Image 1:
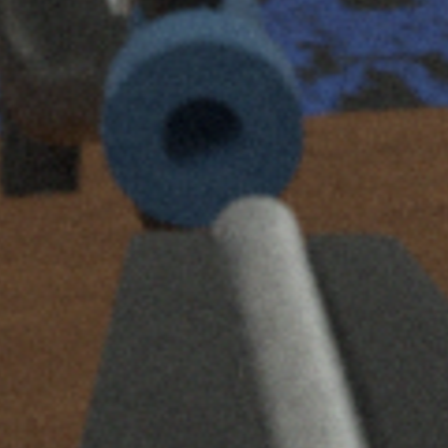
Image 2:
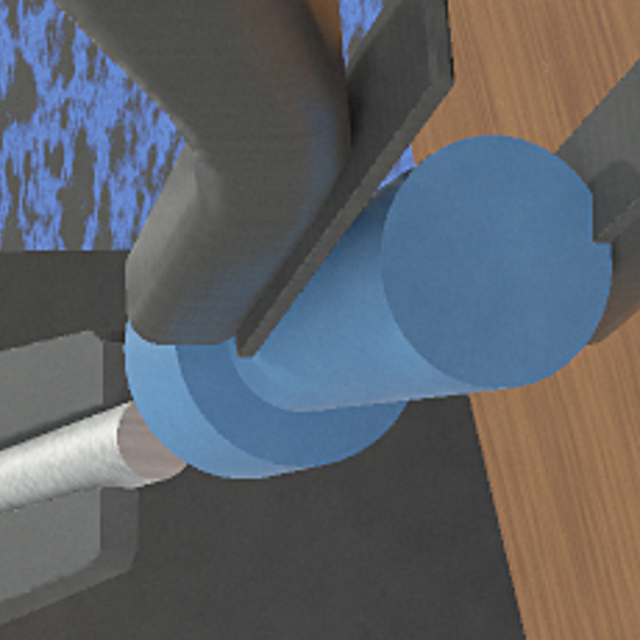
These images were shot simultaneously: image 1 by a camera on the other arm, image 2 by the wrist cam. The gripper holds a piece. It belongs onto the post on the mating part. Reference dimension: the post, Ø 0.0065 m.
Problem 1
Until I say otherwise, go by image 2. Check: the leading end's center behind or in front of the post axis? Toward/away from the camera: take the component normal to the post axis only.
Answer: In front
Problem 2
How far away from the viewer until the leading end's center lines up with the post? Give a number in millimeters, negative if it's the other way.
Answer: 1.4
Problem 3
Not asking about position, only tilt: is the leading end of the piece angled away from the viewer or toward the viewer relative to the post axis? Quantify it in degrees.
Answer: 4° away
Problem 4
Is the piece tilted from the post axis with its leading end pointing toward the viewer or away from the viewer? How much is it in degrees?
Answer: 4° away
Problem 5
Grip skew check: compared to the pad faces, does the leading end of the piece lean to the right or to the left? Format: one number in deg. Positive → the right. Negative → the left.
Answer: -10
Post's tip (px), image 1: [255, 239]
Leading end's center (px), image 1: [203, 136]
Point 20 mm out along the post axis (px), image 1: [234, 159]
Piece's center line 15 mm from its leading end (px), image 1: [199, 78]
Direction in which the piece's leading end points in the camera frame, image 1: [-0.01, 0.23, -0.97]
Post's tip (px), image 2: [155, 437]
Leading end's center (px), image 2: [241, 354]
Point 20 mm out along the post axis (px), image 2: [294, 392]
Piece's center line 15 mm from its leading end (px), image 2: [354, 313]
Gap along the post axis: 17.7 mm
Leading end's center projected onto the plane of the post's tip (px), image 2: [124, 399]
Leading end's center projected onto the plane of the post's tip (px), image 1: [218, 204]
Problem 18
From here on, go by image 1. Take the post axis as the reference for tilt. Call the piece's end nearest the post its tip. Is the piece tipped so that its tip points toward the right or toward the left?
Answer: Its tip points toward the left.
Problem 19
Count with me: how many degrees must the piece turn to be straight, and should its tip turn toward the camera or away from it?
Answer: 3 degrees, toward the camera.
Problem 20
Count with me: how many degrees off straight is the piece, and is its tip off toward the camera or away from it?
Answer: 3 degrees, away from the camera.
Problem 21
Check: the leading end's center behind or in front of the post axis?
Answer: In front
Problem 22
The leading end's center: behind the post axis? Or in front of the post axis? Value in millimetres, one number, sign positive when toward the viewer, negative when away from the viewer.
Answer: 3.3
